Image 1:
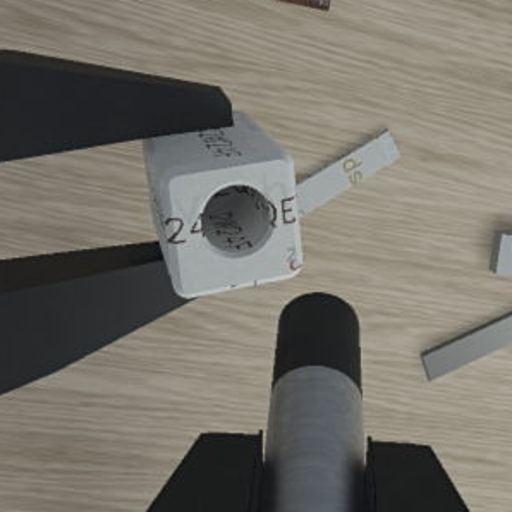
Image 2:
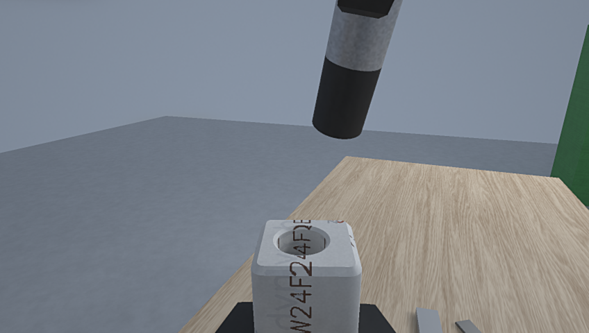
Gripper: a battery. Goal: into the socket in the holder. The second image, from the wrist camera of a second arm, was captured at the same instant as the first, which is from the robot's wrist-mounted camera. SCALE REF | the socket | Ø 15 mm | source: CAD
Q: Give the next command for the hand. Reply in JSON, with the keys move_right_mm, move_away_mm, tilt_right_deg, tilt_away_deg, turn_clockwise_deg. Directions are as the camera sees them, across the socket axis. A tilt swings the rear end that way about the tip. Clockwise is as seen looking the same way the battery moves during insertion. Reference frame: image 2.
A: {"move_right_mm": -9.6, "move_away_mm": -7.5, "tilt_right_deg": -10, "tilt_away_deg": 19, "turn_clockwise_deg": 0}
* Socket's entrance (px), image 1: (237, 220)
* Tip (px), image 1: (318, 324)
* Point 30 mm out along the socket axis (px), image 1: (271, 275)
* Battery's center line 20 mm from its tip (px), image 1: (316, 406)
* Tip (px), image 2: (336, 126)
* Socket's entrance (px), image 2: (301, 239)
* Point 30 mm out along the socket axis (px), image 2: (301, 140)
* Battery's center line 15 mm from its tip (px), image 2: (349, 75)
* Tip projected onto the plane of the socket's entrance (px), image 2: (333, 227)
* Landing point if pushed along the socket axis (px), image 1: (274, 257)

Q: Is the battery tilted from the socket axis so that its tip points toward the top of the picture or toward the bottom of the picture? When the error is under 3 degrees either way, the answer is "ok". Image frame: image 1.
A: Up

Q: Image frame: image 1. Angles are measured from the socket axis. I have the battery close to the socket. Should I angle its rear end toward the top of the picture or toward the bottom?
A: Top
